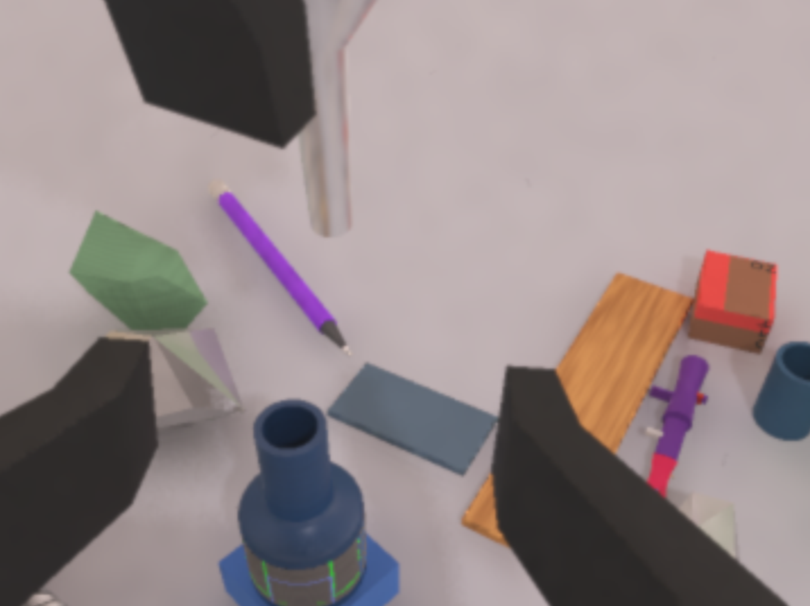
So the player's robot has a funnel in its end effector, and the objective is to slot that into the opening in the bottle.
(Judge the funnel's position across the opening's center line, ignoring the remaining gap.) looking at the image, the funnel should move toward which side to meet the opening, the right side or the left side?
the left side
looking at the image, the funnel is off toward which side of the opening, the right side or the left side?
the right side
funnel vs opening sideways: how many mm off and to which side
13 mm, right
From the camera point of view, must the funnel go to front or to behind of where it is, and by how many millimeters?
To behind, 7 mm
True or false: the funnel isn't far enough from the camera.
True
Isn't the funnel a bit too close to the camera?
Yes
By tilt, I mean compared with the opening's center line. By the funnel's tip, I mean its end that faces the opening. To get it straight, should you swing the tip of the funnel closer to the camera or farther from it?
closer
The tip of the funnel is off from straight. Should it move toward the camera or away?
toward
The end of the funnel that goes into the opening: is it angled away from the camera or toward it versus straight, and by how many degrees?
Away from the camera, 5°
